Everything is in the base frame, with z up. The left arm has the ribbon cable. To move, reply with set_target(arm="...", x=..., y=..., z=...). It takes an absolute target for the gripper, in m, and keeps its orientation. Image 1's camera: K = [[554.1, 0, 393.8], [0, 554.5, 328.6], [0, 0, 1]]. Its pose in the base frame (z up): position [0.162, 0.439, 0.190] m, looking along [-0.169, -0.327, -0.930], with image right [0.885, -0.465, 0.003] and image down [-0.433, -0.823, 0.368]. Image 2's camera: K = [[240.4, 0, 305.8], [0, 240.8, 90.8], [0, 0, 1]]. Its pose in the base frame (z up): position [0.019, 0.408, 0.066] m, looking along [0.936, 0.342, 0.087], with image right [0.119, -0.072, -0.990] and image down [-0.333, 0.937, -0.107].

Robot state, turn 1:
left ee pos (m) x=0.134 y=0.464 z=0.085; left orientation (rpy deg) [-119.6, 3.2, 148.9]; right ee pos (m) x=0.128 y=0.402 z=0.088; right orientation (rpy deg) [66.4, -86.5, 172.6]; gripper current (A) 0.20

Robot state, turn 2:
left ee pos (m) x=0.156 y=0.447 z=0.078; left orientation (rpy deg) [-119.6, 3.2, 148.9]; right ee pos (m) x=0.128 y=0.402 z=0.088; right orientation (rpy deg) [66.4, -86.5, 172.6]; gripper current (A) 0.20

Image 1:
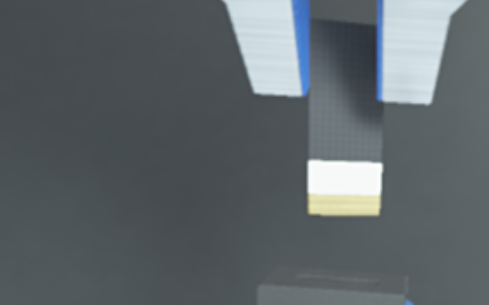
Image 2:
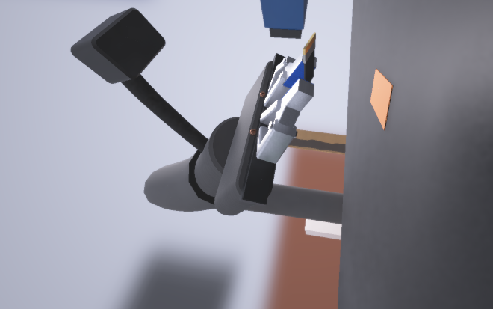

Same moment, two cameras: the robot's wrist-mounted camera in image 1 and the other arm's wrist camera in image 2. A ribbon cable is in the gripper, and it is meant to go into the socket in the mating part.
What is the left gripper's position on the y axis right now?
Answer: 0.447 m
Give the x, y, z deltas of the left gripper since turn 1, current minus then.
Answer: x=0.022 y=-0.017 z=-0.007
